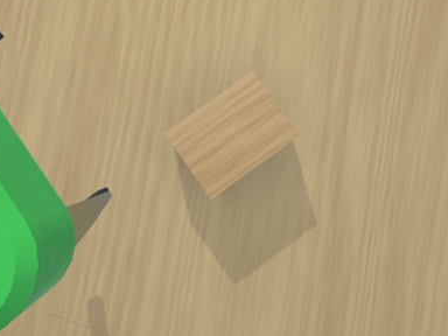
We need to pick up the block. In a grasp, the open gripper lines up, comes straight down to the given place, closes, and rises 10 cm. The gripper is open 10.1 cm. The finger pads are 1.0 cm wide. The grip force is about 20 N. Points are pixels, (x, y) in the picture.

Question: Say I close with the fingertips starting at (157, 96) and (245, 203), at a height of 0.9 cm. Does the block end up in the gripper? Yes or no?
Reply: Yes
